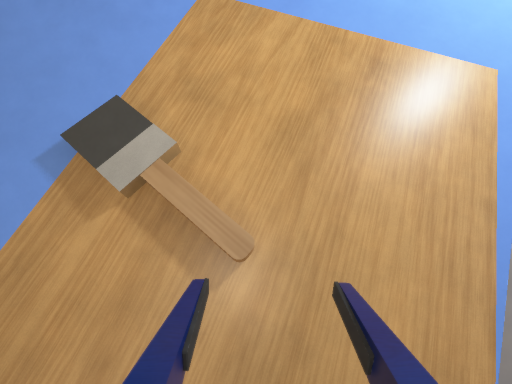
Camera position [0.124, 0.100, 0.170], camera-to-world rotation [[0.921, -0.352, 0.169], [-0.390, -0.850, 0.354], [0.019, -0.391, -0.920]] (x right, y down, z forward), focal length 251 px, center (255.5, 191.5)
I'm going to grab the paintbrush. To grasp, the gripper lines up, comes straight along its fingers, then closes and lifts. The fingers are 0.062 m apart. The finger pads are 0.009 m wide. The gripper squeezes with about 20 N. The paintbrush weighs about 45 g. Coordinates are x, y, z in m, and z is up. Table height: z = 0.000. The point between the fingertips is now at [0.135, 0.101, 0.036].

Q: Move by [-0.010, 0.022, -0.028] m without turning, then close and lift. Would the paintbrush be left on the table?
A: Yes
